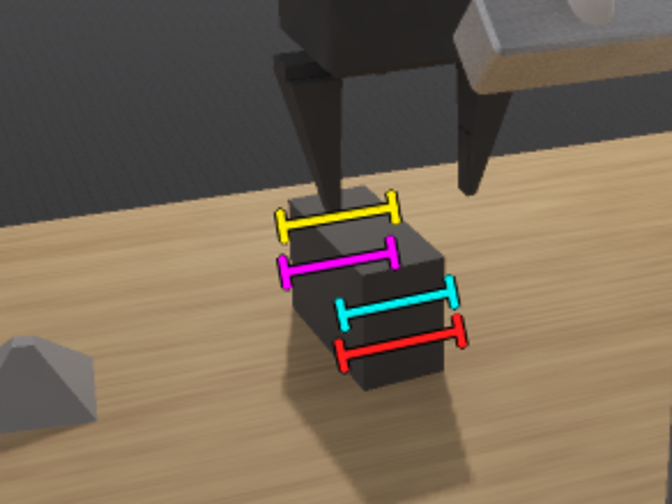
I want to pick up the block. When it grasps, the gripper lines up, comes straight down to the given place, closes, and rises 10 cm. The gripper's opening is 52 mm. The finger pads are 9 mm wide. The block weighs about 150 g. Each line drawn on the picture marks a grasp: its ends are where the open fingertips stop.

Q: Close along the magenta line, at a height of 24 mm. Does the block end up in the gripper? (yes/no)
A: yes
